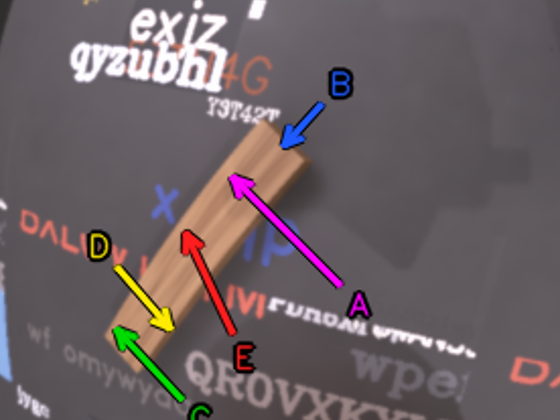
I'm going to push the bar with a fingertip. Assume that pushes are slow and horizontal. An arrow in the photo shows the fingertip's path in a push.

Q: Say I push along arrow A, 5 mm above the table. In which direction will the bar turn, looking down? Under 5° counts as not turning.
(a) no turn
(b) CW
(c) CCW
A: c
